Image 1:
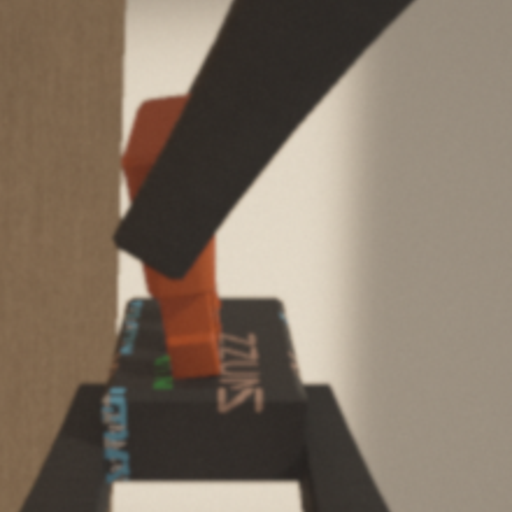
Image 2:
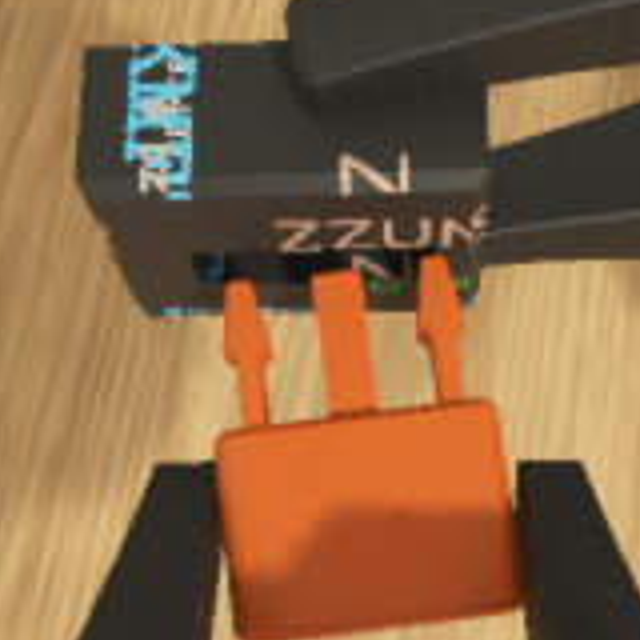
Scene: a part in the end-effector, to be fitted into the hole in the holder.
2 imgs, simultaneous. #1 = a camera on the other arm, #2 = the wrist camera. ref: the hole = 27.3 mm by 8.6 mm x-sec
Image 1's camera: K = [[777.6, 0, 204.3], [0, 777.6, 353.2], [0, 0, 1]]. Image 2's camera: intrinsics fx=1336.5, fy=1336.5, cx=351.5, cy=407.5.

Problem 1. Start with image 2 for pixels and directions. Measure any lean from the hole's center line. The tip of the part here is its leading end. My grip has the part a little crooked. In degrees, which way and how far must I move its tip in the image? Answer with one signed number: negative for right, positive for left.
-7°
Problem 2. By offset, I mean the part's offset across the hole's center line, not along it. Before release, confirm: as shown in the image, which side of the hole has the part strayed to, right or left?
Right
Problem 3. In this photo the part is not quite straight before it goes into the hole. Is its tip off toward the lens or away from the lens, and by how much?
Toward the lens, 7°
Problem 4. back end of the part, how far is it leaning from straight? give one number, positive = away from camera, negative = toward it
+7°
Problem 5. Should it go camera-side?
No.
